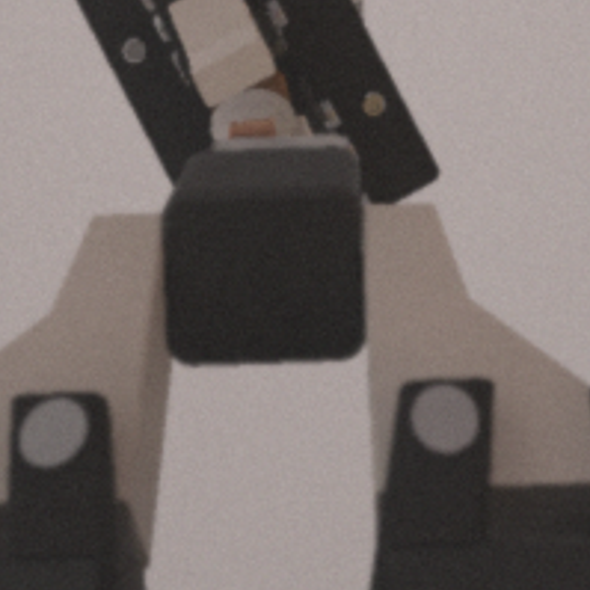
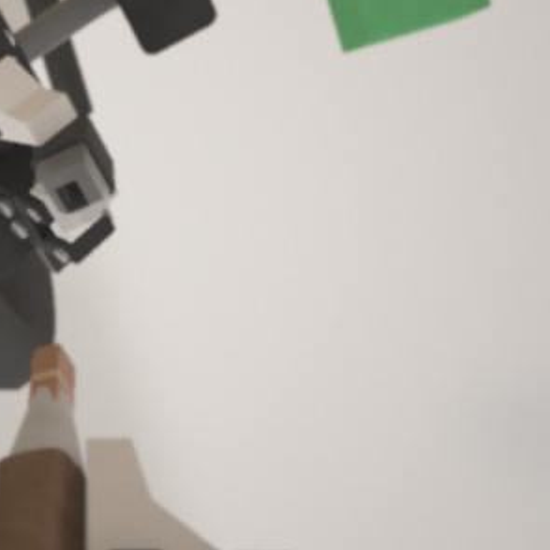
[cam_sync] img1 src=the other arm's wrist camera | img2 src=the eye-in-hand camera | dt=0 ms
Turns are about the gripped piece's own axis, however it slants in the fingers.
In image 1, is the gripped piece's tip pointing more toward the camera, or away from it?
toward

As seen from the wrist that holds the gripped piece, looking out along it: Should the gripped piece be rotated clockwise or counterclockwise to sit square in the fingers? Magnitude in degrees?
21.6° clockwise
